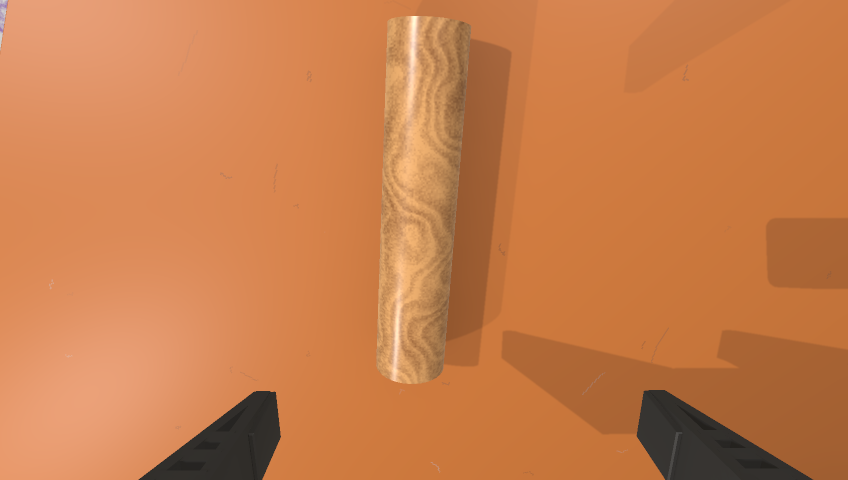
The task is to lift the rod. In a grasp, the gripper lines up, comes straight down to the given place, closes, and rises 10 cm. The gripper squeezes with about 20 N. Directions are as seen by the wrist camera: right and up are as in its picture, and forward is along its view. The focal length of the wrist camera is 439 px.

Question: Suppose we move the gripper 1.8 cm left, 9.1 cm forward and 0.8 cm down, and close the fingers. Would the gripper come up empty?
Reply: No

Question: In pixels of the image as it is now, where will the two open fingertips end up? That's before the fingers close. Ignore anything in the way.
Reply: (303, 356) and (511, 355)

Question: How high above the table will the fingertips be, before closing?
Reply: 1.6 cm
